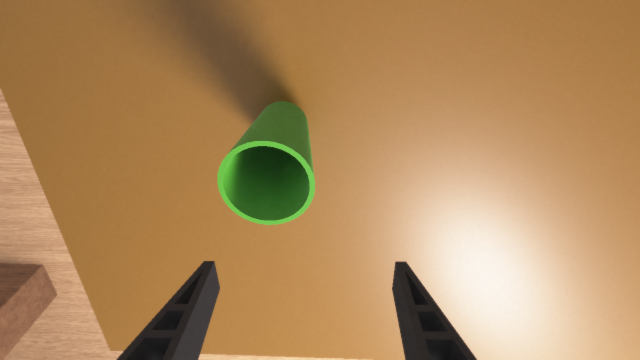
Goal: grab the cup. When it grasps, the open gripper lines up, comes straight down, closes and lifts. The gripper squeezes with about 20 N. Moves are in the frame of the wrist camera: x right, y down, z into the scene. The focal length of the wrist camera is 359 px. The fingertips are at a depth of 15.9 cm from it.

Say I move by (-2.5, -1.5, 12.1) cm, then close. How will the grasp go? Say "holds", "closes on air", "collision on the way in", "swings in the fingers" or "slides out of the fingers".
closes on air
